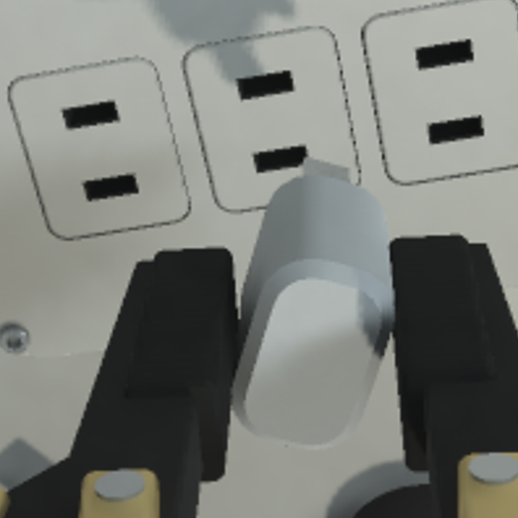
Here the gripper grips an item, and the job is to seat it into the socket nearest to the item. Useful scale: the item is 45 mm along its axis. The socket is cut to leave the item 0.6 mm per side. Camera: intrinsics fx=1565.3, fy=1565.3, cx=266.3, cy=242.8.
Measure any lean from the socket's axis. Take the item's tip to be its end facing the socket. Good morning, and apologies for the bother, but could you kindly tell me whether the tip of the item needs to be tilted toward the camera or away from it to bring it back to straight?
Toward
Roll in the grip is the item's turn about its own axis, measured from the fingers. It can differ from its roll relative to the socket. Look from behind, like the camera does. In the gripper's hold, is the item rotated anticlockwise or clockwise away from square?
It's rotated clockwise by 19 degrees.
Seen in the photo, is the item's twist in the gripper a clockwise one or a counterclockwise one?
It's a clockwise twist.
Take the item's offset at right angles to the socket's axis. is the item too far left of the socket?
no
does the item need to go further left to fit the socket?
yes
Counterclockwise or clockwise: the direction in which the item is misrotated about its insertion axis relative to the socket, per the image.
clockwise
